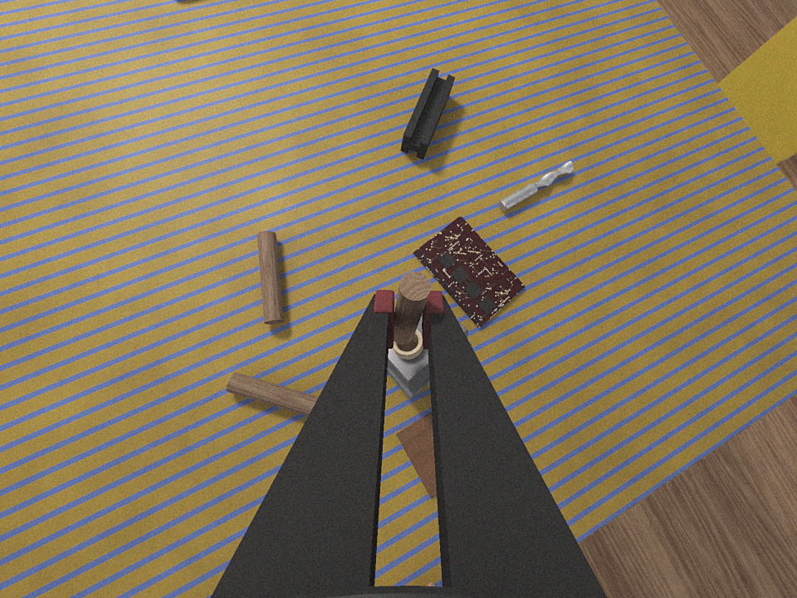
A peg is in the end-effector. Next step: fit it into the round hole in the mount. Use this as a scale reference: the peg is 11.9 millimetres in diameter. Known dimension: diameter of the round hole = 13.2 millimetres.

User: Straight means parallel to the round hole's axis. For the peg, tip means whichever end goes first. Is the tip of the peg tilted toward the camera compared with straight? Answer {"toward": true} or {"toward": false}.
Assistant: {"toward": false}
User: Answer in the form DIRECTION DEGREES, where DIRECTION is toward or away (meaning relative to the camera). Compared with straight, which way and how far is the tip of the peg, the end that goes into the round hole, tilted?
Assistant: away 10
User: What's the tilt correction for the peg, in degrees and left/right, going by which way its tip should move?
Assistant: 9° right
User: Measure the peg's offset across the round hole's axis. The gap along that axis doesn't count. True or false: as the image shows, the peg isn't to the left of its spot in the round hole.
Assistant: False
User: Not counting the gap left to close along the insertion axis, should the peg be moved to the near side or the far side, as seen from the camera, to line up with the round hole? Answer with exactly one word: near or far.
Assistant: far
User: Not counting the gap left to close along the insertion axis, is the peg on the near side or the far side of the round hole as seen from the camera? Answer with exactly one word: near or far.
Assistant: near
